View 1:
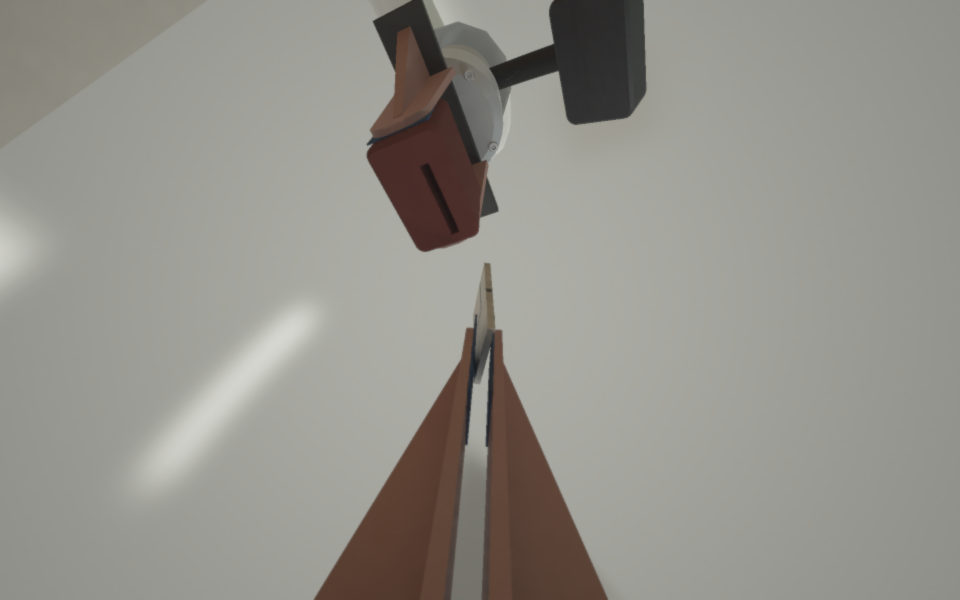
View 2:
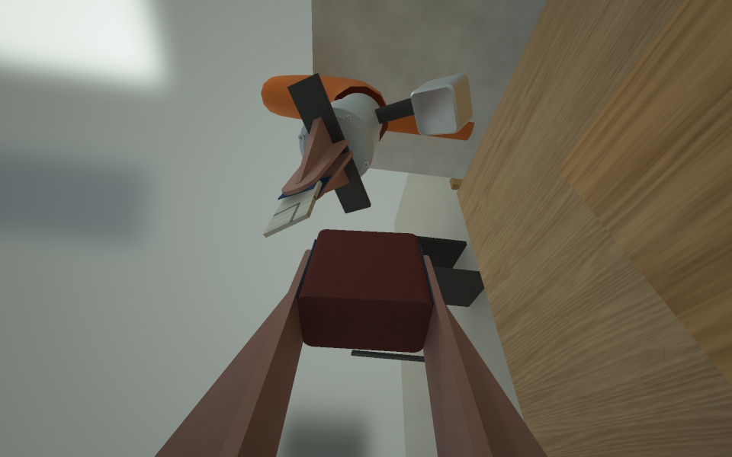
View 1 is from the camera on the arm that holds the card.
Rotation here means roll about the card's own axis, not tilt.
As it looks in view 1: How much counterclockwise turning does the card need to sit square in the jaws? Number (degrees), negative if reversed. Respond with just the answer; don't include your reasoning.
7
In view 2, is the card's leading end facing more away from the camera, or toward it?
Toward
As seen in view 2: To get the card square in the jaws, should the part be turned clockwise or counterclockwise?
Clockwise
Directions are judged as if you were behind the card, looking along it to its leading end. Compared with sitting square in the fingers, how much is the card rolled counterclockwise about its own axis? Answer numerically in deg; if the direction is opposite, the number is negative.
-7
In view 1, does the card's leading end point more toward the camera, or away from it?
Away
